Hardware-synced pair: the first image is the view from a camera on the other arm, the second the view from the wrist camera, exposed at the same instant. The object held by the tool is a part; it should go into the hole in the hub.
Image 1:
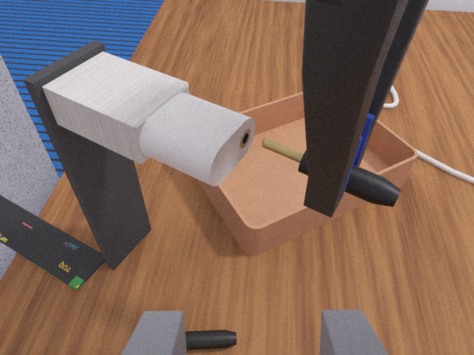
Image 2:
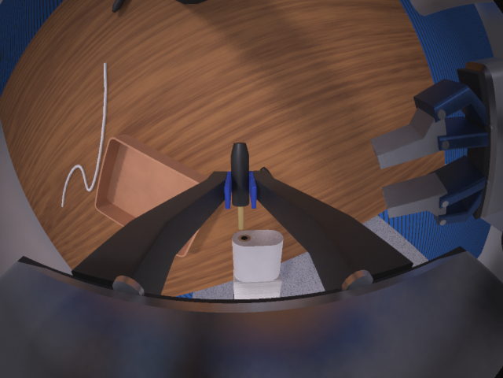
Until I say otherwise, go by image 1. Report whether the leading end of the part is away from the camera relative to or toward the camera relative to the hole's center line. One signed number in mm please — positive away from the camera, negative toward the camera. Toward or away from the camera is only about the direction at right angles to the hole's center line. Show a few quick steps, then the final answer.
Image 1: tip at [263, 142], hole at [245, 138]
Image 2: tip at [241, 229], hole at [244, 238]
Let g be the gap along the axis, d the offset away from image 1's camera, and s the offset downward in image 1
s ≈ -1.4 mm
In image 1 it looks 7.2 mm out along the axis: 0.93 g + 0.36 d = 7.2
In image 2 it looks -2.0 mm across the axis (right is positive): -0.73 d + 0.68 s = -2.0
Solving: g = 7.2 mm, d = 1.4 mm
So: 1.4

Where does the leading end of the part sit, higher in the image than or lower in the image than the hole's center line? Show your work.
Tip at [263, 142], hole at [245, 138]
Gap along the axis ≈ 7.2 mm
Pushed straight in, it lands at [247, 135]
Its miss has a component of 3.4 px up in the image
Scale that way ≈ 2.46 px/mm
Offset = 3.4 / 2.46 = 1.4 mm
So: Higher
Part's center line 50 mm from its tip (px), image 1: [385, 193]
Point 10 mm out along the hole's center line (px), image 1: [267, 147]
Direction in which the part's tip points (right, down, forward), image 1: [-0.86, -0.40, 0.33]
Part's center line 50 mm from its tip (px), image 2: [239, 150]
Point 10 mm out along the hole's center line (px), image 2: [244, 225]
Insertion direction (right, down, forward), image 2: [0.01, 0.94, 0.34]
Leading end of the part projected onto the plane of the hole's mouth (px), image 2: [241, 238]

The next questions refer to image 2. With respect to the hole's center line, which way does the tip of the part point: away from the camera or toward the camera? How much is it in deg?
Toward, 1°

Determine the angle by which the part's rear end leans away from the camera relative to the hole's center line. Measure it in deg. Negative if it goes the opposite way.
1
